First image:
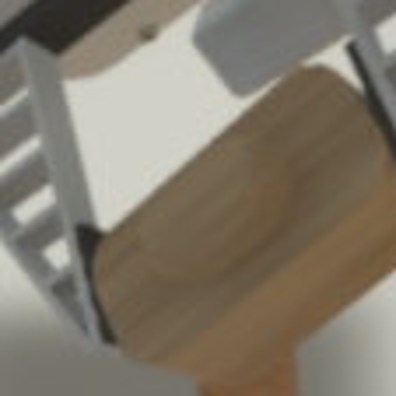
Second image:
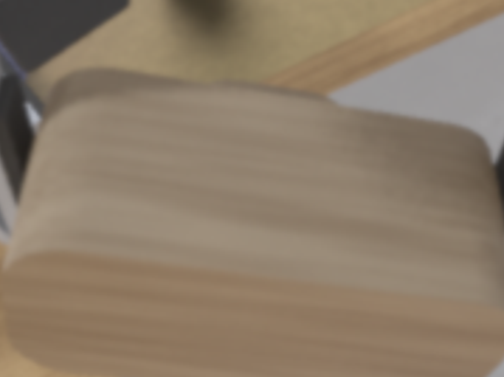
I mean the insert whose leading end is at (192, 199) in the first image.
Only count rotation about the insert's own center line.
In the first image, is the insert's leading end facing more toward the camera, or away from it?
toward

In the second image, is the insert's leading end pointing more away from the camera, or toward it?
away

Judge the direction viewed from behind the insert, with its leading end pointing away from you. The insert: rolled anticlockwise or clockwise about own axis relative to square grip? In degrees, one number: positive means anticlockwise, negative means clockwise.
-8.9

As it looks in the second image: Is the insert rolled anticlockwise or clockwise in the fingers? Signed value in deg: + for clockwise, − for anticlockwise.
8.9
